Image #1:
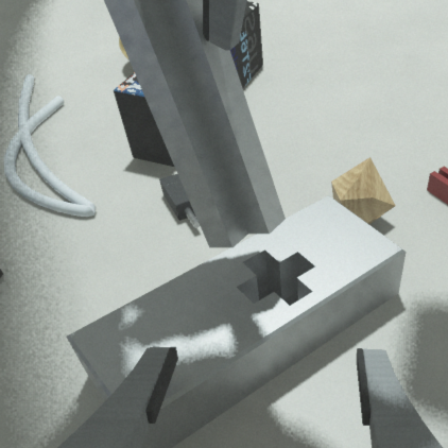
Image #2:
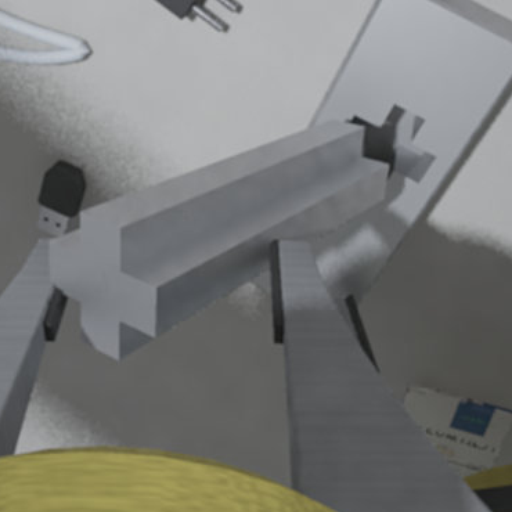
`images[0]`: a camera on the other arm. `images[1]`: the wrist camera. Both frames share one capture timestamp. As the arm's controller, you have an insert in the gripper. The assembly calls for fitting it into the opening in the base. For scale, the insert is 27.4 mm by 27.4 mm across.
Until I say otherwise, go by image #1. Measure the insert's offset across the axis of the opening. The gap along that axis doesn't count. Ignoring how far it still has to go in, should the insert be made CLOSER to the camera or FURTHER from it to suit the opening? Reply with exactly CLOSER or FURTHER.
CLOSER

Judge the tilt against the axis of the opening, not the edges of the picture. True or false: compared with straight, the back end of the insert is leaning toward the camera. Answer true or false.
false

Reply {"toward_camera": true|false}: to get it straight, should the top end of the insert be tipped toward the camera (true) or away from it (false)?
{"toward_camera": true}

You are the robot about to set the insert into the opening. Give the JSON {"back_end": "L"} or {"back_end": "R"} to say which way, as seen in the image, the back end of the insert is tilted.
{"back_end": "L"}

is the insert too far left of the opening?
yes

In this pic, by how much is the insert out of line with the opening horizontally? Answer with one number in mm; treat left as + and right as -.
+9 mm

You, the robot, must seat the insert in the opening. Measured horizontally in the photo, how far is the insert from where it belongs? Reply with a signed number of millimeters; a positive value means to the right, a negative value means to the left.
-9 mm

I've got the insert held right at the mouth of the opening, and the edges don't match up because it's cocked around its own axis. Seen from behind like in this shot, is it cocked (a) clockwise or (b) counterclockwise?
b

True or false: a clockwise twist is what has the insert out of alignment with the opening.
False
